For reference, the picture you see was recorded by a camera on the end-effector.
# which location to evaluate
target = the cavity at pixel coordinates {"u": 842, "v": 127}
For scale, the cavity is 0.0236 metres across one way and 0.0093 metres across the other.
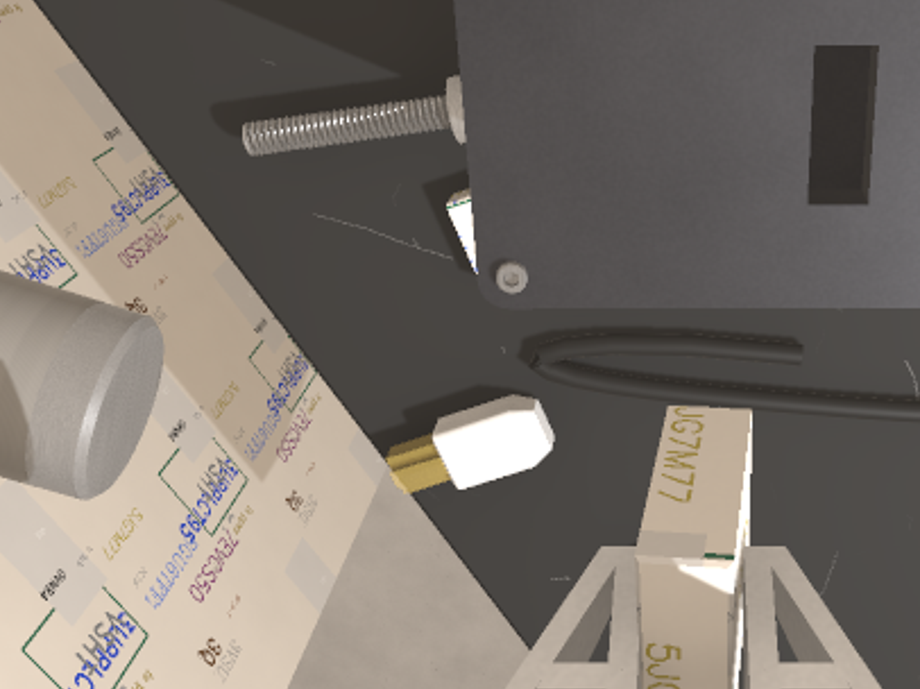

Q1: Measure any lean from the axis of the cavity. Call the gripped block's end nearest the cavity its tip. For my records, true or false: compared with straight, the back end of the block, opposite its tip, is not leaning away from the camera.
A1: False
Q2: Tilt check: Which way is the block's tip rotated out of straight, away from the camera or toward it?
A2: The tip is rotated 4.6° toward the camera.
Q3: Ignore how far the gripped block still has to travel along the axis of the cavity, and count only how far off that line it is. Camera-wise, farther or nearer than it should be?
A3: Farther
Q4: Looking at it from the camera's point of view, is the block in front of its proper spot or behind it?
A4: behind
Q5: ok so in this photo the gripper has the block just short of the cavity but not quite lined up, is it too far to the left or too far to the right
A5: too far to the left
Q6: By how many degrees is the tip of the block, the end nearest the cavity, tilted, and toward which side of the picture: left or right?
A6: 7.4° to the right
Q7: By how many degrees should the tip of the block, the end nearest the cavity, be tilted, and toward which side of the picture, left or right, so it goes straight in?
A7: 7.4° to the left
